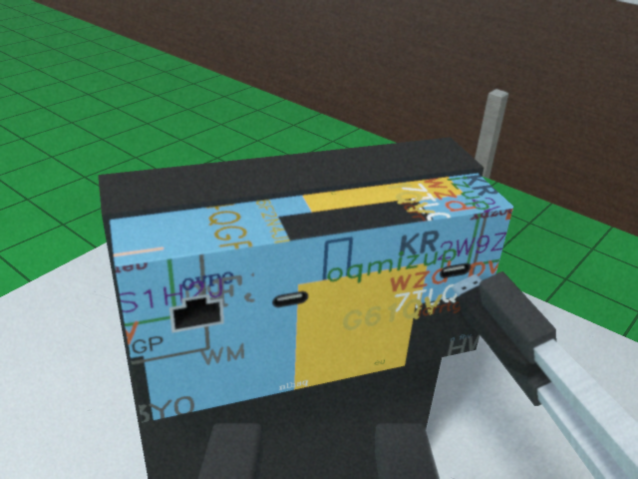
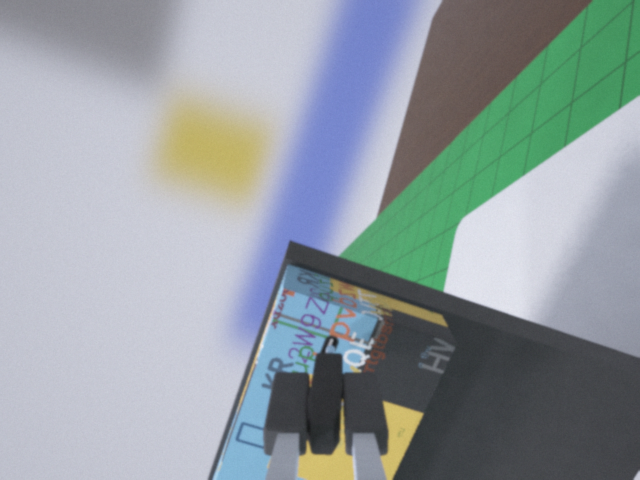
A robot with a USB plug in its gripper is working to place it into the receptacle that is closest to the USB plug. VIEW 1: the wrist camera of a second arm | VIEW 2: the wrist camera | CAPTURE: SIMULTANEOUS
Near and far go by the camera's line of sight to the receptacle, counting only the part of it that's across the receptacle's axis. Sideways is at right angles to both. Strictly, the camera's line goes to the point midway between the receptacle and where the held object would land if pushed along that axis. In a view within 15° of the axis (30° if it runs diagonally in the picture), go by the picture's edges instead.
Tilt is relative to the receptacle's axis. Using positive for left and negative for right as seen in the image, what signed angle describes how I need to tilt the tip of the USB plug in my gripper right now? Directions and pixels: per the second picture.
4°
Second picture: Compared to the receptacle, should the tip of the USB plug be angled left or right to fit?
Left.
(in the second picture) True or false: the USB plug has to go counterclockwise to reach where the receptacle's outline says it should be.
False.
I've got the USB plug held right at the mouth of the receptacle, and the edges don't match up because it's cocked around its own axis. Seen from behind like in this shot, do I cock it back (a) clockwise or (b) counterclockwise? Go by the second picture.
a
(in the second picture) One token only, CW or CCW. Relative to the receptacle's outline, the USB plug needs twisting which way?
CW
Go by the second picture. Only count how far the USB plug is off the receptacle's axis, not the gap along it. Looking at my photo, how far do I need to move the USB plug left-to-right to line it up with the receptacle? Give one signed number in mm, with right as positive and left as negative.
-1 mm
